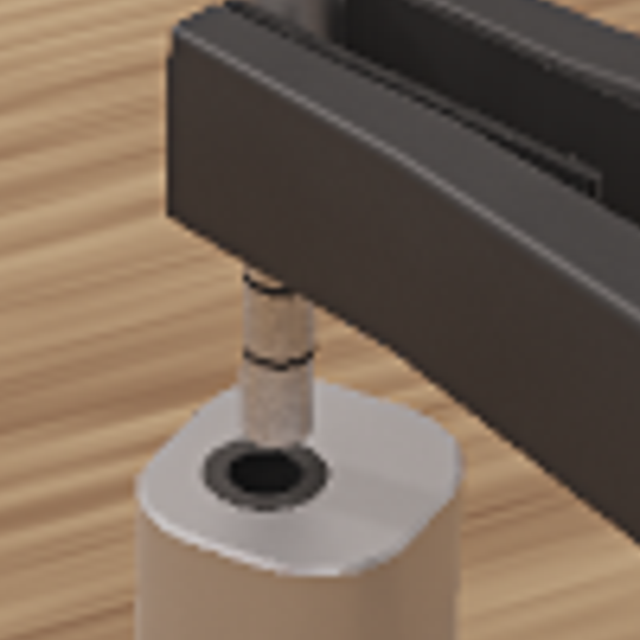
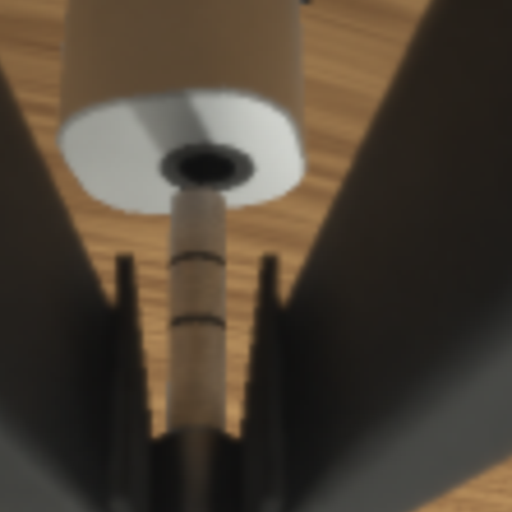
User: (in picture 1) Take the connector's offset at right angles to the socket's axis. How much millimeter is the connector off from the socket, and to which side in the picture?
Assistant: 0.9 mm to the right
